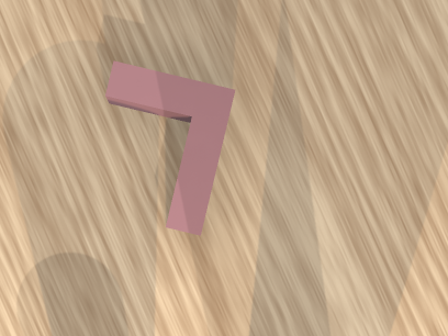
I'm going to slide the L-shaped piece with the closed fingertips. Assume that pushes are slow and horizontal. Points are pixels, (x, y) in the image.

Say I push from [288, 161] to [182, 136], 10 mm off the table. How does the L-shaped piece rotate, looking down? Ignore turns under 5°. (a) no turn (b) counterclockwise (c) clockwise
a
